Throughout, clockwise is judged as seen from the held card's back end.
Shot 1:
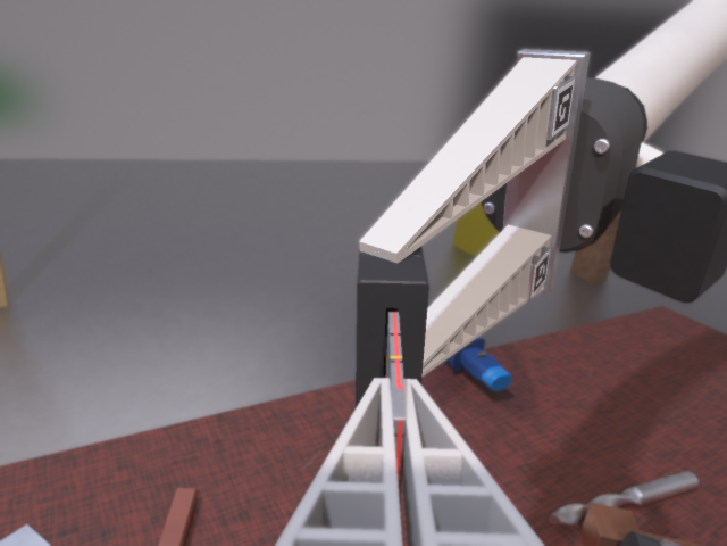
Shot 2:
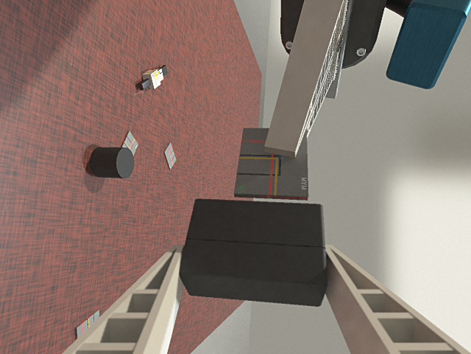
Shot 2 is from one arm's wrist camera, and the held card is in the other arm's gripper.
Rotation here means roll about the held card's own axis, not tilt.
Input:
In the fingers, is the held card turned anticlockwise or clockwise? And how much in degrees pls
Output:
0°

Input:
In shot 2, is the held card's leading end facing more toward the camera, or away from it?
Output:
toward
